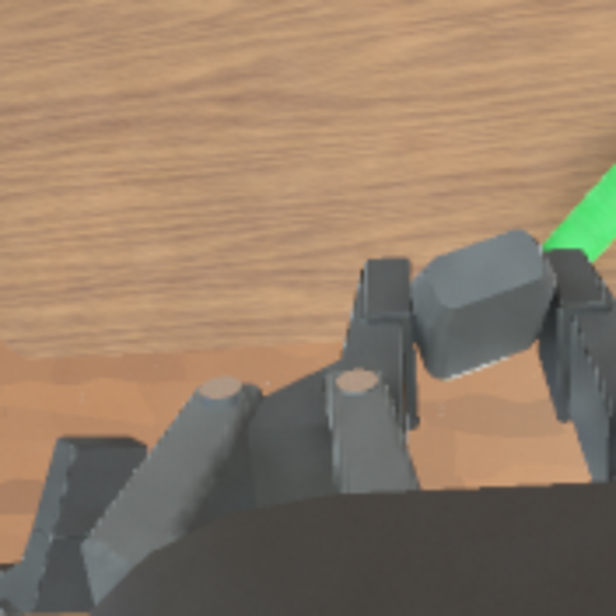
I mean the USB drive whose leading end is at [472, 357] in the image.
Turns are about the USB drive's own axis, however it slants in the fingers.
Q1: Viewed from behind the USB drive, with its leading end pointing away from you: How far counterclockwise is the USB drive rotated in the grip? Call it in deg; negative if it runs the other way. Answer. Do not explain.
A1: 17
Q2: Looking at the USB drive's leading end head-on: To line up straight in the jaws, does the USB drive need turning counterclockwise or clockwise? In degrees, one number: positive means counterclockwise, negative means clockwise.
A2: 17
